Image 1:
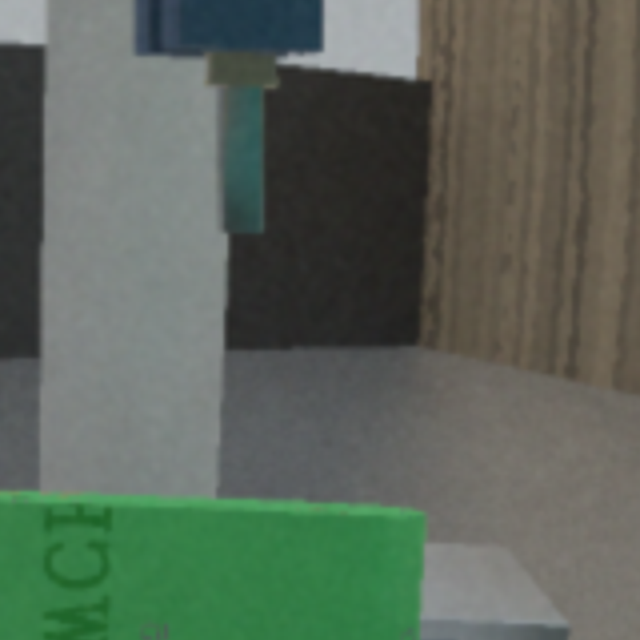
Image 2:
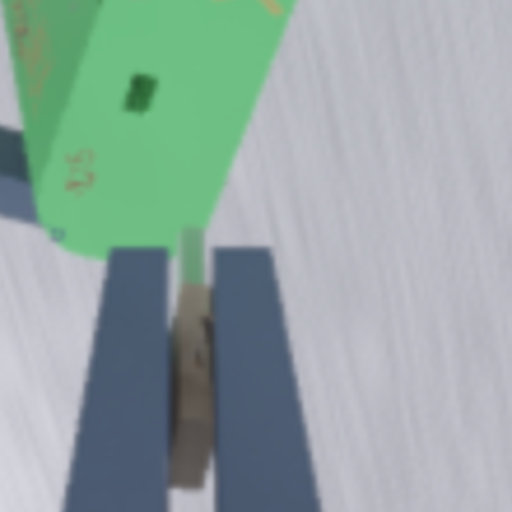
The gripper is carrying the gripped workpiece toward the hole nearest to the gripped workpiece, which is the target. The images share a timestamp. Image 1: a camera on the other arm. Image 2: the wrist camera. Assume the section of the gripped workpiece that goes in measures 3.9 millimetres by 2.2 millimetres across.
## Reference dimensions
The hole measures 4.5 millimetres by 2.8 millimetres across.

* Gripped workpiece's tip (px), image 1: [240, 232]
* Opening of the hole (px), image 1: [205, 504]
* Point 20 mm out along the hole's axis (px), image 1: [212, 285]
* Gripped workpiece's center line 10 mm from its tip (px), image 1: [241, 124]
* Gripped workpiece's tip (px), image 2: [190, 243]
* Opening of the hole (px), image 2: [140, 94]
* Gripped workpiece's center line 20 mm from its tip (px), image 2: [191, 355]
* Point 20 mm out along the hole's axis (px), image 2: [170, 188]
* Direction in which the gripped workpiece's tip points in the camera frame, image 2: [0.02, -0.44, 0.90]
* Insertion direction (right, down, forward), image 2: [-0.15, -0.50, 0.85]
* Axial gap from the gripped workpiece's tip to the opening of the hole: 25 mm
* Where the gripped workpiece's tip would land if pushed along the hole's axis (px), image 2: [150, 118]
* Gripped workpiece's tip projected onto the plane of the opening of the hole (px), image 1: [232, 504]

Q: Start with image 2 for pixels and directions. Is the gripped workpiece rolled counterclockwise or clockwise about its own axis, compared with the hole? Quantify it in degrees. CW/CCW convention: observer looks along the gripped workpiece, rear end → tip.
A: Unclear from this view: somewhere between 5° counterclockwise and 35° counterclockwise. I'd look again from closer, or from another side.

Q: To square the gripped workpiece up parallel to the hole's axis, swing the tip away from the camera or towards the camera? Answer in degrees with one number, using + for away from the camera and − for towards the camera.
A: -7

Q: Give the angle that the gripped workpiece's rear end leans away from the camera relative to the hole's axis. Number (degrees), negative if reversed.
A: -7

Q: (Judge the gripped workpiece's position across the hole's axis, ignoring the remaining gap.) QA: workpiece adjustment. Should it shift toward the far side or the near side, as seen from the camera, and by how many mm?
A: Near side, 3 mm

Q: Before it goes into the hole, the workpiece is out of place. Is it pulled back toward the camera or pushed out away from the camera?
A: Pushed out

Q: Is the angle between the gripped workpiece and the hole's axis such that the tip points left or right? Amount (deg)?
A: 8° right

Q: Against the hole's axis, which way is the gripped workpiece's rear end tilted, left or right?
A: Left

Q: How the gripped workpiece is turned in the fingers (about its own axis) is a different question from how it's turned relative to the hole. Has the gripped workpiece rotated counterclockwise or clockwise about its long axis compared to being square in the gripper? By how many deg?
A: Hard to tell from this view: probably between 13° clockwise and 16° counterclockwise. I'd look again from closer, or from another side.

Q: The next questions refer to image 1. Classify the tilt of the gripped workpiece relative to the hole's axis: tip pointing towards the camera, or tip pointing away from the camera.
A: Away

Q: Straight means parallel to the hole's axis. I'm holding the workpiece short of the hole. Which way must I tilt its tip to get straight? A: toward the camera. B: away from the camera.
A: A

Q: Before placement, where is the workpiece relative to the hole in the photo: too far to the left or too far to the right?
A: It's too far to the right.

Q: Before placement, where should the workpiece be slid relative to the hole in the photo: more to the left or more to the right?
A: It should be slid more to the left.

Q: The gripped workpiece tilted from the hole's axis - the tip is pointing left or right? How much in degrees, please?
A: 1° right

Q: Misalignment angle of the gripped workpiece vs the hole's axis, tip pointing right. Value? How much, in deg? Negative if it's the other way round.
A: 1
